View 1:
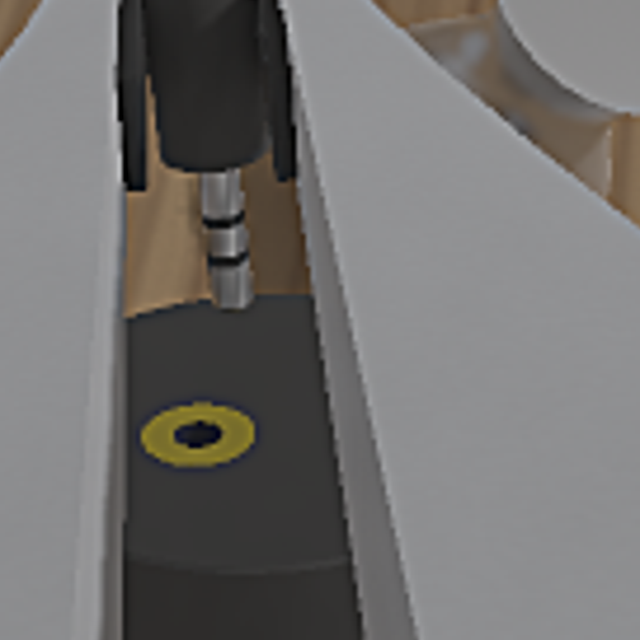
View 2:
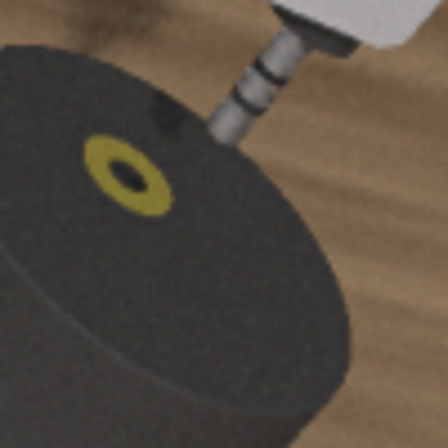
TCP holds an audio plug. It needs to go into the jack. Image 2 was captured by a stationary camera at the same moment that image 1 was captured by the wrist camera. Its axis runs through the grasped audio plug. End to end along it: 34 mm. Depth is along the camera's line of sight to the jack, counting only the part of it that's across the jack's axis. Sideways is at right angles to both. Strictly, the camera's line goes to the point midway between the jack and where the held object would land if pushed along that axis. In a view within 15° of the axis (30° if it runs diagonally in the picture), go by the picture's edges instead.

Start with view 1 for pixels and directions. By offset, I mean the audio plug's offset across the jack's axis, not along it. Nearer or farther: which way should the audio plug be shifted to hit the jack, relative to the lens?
Nearer

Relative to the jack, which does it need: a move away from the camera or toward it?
toward
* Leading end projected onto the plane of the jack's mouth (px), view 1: [238, 414]
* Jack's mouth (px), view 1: [198, 434]
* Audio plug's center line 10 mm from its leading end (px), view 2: [284, 54]

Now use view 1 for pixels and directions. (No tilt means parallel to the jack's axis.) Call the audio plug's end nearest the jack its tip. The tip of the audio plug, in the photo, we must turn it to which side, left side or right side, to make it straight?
left
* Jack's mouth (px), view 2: [127, 176]
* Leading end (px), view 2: [219, 136]

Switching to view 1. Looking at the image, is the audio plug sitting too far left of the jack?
No
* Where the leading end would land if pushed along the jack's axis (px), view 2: [154, 213]
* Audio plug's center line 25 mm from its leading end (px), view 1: [199, 24]
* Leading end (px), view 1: [233, 304]

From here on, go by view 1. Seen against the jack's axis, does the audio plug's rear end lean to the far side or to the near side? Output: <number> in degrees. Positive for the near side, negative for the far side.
0
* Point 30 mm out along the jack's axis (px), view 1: [181, 96]

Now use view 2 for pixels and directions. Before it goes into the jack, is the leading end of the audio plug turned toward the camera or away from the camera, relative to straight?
toward

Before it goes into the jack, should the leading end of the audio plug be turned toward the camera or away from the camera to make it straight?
away
